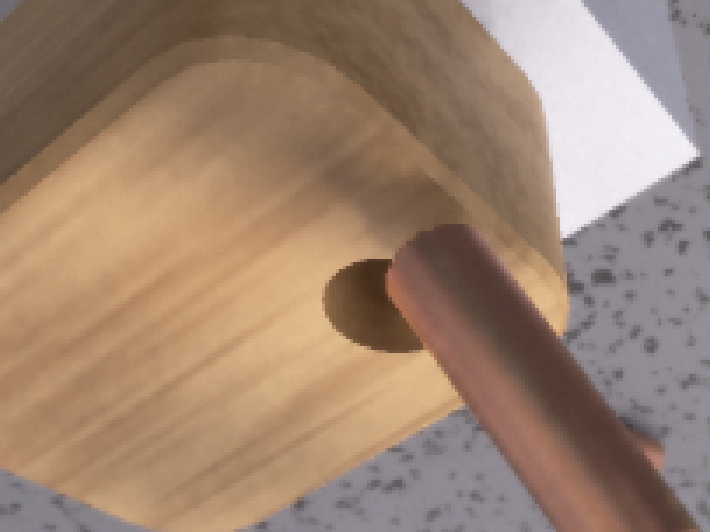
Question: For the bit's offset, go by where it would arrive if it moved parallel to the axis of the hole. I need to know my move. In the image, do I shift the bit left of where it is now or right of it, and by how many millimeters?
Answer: Left of it, 4 mm

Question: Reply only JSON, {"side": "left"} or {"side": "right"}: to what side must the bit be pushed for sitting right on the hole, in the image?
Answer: {"side": "left"}

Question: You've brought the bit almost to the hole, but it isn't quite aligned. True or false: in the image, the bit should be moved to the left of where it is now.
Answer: True

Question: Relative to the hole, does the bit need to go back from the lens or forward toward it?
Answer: Back from the lens, 12 mm.

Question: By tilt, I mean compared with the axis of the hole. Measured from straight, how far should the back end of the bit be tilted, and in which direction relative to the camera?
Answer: 6°, toward the camera

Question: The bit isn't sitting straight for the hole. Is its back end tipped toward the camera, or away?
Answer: Away

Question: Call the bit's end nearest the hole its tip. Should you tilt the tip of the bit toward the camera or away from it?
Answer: away

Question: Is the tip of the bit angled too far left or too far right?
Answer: Too far left

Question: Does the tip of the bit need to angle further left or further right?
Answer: Further right
